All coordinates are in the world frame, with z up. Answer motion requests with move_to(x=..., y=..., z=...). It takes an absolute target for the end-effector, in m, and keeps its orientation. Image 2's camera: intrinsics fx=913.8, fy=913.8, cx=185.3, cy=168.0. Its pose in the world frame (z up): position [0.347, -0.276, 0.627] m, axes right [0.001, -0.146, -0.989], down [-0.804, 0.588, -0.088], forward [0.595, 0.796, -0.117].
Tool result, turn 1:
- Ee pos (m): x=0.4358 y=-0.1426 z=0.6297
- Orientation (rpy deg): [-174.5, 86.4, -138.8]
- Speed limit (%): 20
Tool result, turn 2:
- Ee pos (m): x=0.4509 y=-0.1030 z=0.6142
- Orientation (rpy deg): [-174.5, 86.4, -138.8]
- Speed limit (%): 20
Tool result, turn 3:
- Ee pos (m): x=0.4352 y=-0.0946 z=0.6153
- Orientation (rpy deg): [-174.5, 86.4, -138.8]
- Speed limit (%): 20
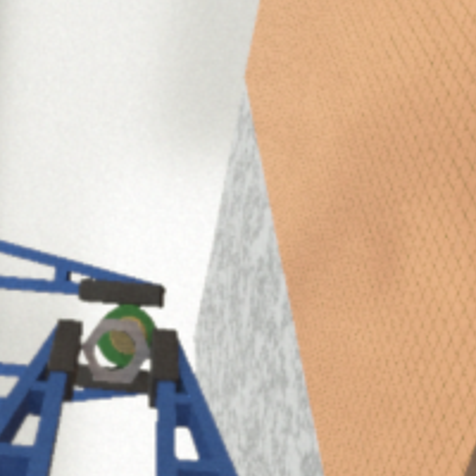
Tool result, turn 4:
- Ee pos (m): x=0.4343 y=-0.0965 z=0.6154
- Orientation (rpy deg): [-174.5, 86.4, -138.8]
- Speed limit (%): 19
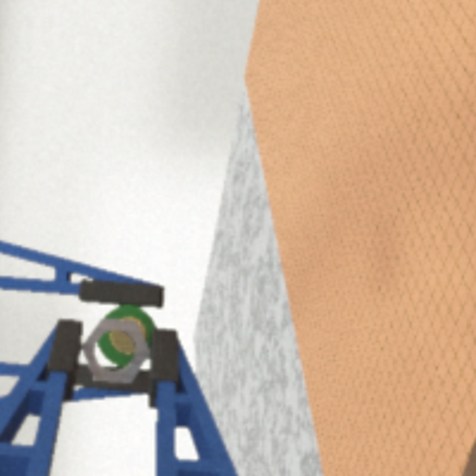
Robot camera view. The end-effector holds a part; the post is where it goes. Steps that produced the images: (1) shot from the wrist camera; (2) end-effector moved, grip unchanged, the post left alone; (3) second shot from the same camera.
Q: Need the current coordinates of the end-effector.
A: x=0.4343 y=-0.0965 z=0.6154

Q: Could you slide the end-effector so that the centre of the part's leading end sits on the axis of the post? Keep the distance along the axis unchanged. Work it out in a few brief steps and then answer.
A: Now at x=0.4343 y=-0.0965 z=0.6154
Move by x=0.0030 y=-0.0016 z=-0.0028
x: 0.4343 + 0.0030 = 0.4373
y: -0.0965 - 0.0016 = -0.0981
z: 0.6154 - 0.0028 = 0.6126
Answer: move_to(x=0.4373, y=-0.0981, z=0.6126)

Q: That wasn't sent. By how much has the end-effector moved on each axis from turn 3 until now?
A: x=-0.0009 y=-0.0019 z=0.0001
